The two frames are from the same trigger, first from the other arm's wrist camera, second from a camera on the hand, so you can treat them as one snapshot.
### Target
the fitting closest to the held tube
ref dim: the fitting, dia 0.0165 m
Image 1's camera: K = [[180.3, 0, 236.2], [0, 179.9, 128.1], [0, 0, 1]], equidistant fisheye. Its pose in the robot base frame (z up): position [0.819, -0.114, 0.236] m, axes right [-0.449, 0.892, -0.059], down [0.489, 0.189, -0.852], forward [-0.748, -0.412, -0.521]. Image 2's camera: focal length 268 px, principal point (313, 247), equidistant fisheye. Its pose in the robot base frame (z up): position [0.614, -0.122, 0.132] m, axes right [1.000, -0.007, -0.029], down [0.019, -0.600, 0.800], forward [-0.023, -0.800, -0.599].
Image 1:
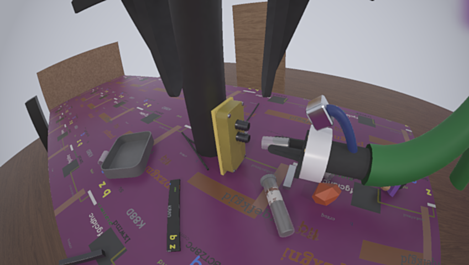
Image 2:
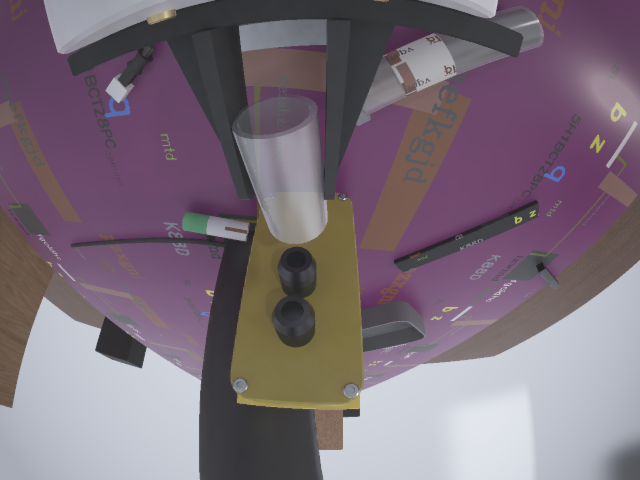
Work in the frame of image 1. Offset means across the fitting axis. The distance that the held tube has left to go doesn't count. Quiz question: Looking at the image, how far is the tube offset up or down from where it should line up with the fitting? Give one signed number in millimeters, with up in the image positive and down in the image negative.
-1 mm
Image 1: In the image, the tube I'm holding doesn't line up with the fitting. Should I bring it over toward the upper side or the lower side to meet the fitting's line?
upper
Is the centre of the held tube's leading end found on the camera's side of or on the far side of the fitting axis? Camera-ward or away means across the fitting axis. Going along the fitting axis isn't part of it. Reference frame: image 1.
Camera's side
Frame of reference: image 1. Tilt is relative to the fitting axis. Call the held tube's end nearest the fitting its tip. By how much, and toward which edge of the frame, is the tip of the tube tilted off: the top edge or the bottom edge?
7.3° toward the bottom edge
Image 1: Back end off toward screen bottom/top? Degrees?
Toward screen top, 7.3°
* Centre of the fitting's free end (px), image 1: (249, 138)
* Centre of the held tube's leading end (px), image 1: (263, 142)
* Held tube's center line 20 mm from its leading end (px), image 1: (275, 143)
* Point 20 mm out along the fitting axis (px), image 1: (260, 141)
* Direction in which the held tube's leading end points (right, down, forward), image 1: [-0.92, -0.07, 0.39]
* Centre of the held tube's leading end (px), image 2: (297, 219)
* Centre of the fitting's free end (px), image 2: (296, 259)
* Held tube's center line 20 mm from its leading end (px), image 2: (287, 175)
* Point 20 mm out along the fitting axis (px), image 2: (292, 226)
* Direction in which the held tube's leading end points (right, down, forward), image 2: [0.09, 0.52, 0.85]
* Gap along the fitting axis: 24 mm
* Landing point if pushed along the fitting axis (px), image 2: (300, 260)
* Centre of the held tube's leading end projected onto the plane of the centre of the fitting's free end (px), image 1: (248, 139)
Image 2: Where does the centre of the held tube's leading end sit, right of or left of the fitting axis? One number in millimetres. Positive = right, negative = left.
2
